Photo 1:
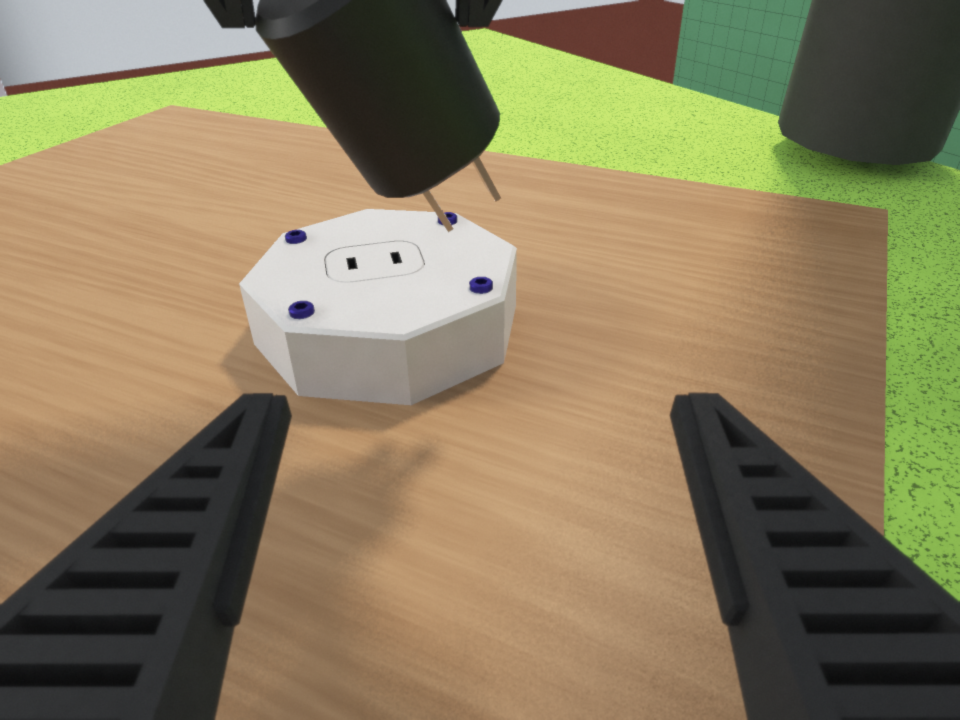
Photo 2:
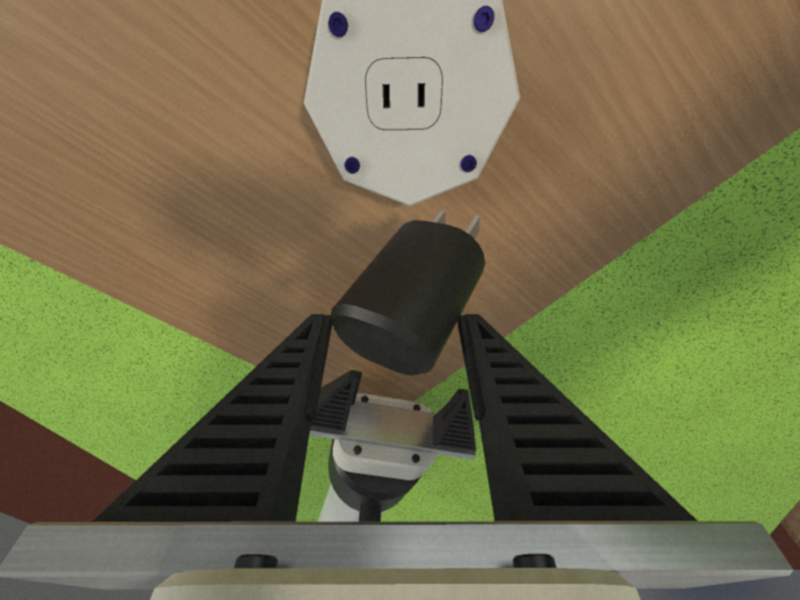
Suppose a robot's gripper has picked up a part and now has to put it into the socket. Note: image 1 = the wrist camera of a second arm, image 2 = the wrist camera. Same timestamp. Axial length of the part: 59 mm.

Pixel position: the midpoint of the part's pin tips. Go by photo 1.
[470, 209]
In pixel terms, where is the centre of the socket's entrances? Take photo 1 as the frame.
[374, 260]
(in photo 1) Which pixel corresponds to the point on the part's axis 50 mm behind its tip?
[353, 14]
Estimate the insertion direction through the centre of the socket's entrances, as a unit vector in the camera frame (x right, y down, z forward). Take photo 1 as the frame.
[0.02, 0.81, 0.58]
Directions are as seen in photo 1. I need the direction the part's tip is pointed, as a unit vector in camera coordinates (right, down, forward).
[0.40, 0.51, 0.76]
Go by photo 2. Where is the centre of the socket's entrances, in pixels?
[403, 95]
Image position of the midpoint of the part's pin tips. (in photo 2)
[460, 220]
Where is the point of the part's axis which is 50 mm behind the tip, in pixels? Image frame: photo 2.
[392, 321]
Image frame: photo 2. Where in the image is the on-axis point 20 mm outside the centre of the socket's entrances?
[402, 101]
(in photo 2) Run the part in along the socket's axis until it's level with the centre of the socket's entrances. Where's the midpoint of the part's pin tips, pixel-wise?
[452, 193]
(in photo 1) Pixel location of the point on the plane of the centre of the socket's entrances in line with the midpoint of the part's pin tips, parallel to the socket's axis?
[473, 314]
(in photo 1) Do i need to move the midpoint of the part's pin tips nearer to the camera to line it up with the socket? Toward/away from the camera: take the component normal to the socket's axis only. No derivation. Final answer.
No
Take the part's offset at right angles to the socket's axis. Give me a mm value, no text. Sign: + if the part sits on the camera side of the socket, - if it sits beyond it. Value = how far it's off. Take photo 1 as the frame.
32.7
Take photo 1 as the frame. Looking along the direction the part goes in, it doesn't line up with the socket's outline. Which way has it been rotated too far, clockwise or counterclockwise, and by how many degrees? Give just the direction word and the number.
counterclockwise 5
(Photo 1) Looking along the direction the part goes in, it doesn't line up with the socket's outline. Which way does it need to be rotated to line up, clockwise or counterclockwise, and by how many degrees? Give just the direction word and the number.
clockwise 5
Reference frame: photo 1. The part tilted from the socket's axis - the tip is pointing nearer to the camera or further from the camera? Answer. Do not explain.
Further
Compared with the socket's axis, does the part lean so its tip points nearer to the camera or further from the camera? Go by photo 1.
Further
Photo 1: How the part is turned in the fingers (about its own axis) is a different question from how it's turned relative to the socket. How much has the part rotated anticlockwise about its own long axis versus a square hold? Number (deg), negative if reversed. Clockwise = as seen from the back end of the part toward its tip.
10
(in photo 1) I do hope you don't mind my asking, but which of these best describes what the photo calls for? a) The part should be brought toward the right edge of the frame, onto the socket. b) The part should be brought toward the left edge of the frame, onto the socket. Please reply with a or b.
b
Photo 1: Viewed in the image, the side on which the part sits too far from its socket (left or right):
Right
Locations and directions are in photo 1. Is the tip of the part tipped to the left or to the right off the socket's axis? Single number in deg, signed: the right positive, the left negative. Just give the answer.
24
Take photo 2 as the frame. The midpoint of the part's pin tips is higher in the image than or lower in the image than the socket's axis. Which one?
Lower
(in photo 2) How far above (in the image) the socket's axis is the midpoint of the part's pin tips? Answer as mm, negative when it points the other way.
-35.4
